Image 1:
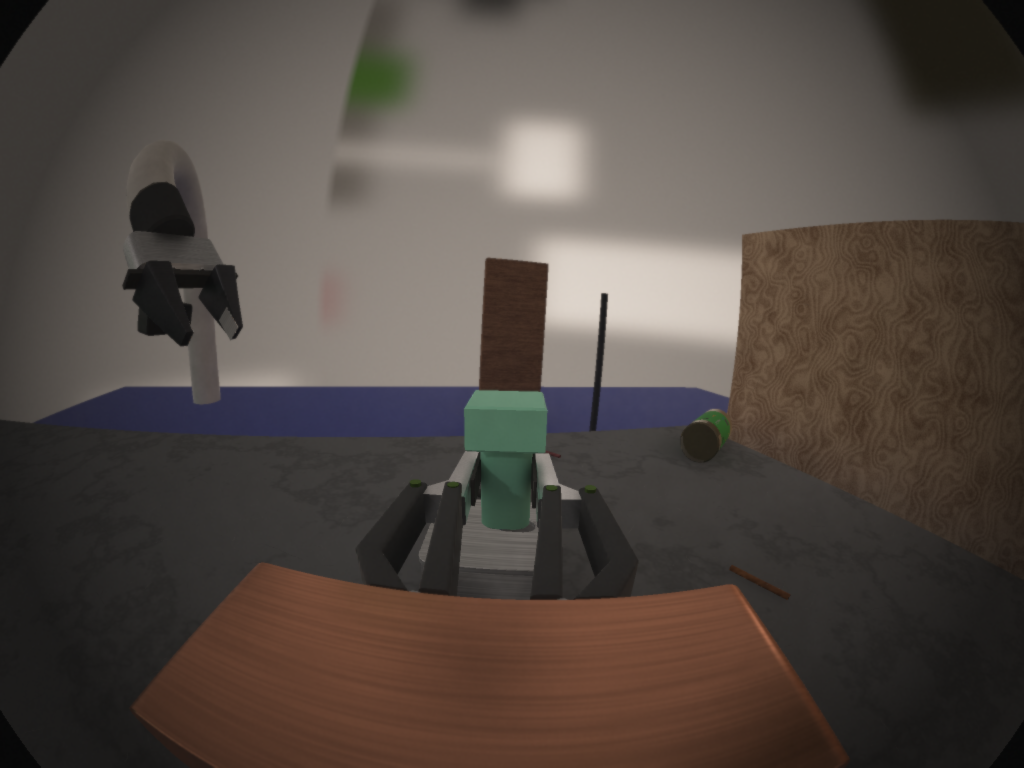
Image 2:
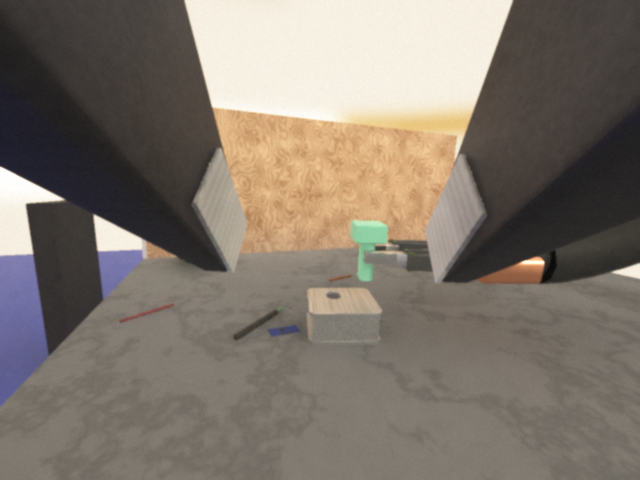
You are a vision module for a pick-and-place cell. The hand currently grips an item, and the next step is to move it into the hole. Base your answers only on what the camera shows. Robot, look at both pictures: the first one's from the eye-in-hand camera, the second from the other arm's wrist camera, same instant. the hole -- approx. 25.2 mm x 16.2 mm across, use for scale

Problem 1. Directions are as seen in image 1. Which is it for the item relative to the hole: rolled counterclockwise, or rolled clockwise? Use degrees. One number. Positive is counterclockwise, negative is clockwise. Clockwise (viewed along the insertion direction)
-1
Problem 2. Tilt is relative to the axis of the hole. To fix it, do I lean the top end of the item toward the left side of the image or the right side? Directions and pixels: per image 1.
Right side
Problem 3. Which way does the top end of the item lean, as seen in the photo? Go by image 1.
Left
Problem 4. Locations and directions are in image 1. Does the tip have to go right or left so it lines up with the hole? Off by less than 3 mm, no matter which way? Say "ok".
right
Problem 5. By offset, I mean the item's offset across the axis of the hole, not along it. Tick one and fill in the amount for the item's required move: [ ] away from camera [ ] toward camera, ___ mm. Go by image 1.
Away from camera, 36.2 mm
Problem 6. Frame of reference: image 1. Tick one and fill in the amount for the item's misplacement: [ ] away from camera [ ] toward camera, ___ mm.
Toward camera, 36.2 mm
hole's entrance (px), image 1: [515, 524]
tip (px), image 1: [505, 522]
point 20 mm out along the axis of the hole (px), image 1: [517, 496]
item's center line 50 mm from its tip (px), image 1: [506, 430]
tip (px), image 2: [364, 277]
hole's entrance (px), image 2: [333, 294]
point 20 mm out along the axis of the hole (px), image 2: [333, 278]
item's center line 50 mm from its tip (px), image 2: [367, 236]
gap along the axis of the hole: 23.2 mm
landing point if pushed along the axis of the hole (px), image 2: [363, 296]
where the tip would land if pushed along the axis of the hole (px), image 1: [503, 557]
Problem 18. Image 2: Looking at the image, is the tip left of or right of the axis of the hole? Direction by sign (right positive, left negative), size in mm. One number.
36.6
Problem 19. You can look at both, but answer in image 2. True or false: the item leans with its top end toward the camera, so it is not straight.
True
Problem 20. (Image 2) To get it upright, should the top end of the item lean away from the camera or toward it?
away
